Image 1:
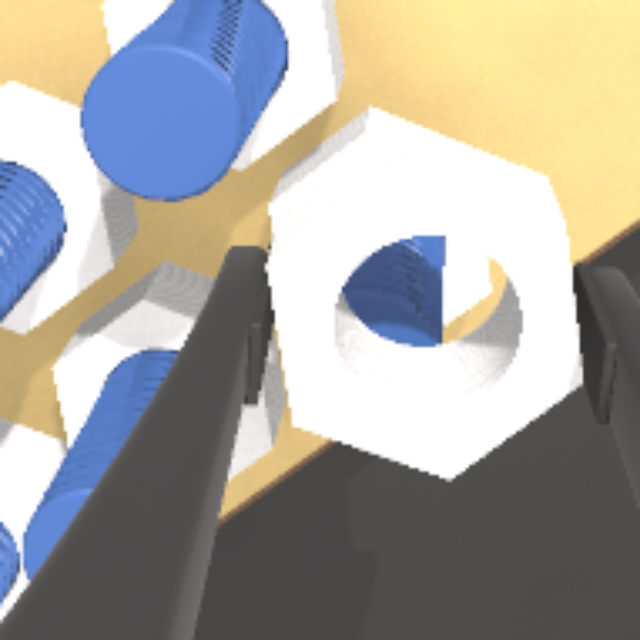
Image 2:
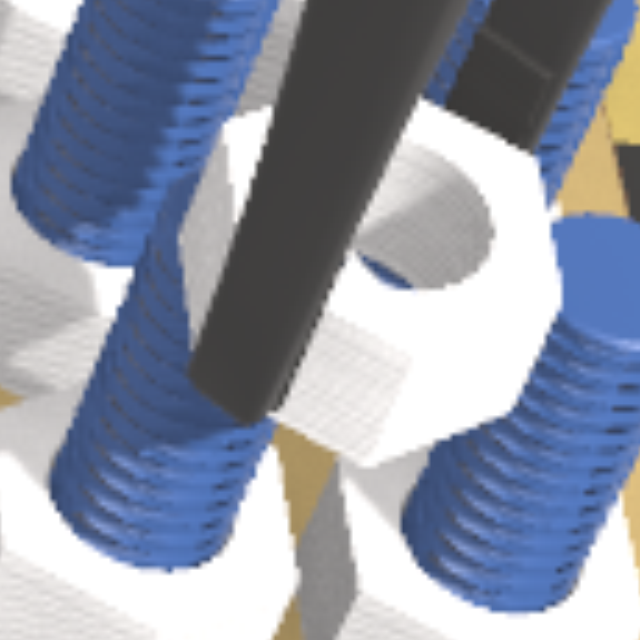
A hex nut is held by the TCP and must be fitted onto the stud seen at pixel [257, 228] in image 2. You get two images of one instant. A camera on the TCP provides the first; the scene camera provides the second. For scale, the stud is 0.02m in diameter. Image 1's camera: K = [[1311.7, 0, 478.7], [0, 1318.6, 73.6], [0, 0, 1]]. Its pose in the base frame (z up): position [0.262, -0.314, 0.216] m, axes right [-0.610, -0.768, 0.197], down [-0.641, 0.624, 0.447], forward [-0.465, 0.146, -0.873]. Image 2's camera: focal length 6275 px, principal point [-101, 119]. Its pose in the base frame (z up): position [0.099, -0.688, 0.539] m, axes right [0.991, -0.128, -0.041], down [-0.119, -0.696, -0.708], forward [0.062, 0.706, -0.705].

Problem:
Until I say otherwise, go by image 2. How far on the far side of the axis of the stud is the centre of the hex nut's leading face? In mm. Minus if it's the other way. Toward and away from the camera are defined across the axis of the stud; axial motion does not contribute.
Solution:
-10.7
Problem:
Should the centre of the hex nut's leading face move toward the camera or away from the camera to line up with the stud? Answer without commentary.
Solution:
Away
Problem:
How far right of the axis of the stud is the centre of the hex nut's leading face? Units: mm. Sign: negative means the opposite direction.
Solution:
11.6
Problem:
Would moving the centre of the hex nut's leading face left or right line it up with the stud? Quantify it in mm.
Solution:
Left, 11.6 mm
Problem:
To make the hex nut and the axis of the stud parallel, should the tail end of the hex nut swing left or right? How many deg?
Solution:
Right, 1°
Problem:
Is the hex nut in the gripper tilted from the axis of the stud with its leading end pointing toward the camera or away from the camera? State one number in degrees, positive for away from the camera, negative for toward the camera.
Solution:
3
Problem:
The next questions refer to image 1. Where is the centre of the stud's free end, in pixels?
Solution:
[363, 365]
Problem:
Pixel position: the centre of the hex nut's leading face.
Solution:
[423, 267]
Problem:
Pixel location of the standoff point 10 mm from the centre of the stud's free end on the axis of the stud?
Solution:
[357, 403]
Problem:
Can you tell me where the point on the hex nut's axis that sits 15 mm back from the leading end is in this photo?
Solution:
[427, 318]
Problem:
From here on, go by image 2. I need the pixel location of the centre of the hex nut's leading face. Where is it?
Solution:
[343, 325]
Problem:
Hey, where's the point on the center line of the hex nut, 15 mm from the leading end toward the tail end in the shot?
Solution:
[386, 224]
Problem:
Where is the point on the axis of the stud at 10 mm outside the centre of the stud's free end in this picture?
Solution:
[287, 159]
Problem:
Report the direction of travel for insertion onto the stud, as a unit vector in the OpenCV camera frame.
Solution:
[-0.26, 0.70, 0.67]
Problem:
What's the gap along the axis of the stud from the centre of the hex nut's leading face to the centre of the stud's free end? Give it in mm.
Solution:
2.4 mm
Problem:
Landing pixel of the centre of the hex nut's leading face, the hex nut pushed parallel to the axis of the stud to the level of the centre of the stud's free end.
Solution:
[335, 341]
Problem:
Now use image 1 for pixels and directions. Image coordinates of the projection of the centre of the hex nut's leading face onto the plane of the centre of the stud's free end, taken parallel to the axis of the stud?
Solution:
[424, 260]
